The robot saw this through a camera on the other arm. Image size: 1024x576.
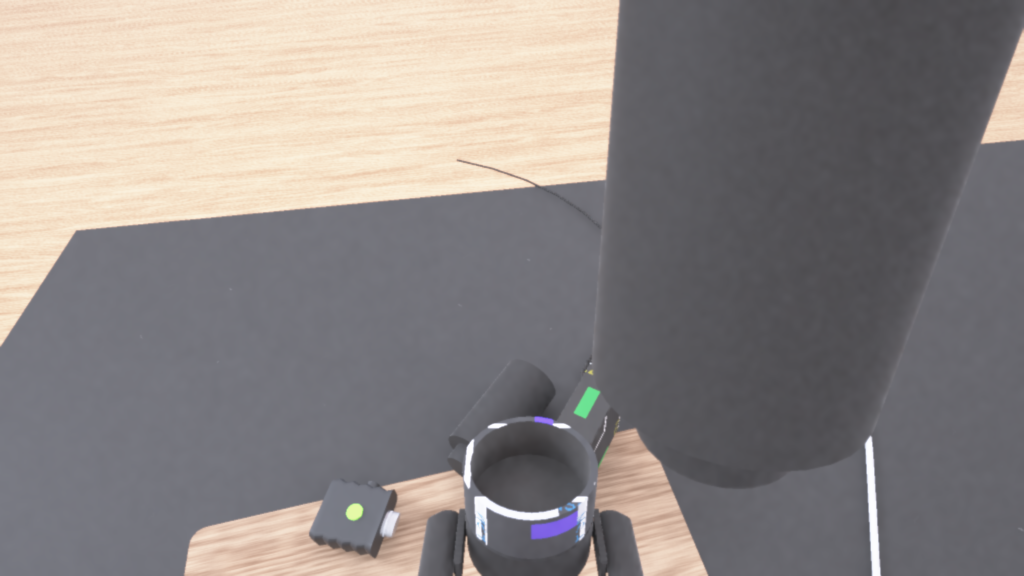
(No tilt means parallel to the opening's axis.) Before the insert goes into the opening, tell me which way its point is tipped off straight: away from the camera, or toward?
Toward
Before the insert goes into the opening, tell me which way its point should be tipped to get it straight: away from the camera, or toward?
Away
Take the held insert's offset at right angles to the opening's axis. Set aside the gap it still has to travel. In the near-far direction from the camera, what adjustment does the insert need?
Move it farther from the camera.
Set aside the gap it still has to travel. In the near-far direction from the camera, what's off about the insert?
It's too near the camera.
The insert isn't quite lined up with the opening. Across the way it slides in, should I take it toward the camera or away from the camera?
away
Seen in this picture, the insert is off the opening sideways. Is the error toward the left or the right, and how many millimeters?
Toward the right, 30 mm
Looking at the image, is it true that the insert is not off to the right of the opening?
No
